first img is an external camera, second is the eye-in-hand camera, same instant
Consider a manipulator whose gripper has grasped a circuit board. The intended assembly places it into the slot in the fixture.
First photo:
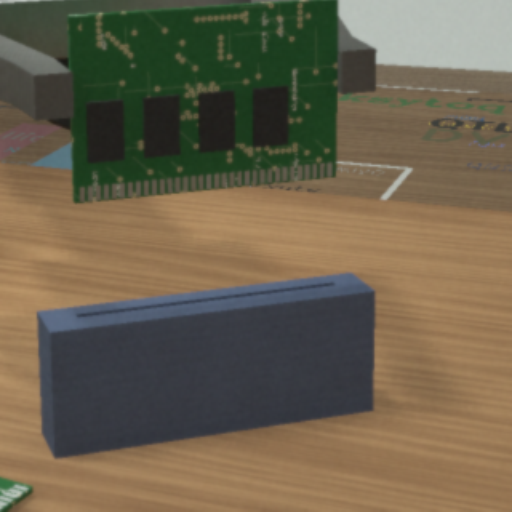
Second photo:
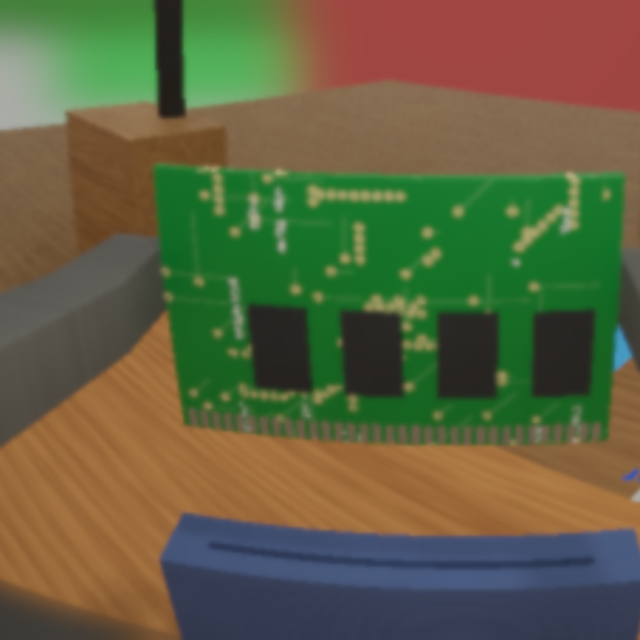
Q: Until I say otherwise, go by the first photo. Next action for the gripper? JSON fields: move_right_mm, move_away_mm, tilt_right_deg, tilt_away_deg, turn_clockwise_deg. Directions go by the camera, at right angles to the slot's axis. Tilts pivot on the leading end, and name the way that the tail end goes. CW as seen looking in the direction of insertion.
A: {"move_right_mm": 0.1, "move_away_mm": -0.2, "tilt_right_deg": 0, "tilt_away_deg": 0, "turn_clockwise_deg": 0}
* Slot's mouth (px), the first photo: (209, 299)
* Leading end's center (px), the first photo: (207, 189)
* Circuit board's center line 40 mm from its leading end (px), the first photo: (206, 29)
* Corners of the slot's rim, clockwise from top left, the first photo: (79, 314), (329, 282), (333, 285), (81, 317)
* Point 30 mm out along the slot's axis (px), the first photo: (207, 184)
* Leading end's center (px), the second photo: (391, 442)
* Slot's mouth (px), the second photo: (397, 563)
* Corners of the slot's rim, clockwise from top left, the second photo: (214, 542), (588, 557), (590, 564), (211, 548)
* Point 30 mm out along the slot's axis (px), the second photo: (391, 435)
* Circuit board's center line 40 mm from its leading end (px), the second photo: (382, 212)
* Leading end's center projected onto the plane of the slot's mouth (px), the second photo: (397, 564)
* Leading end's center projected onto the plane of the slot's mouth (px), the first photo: (208, 299)
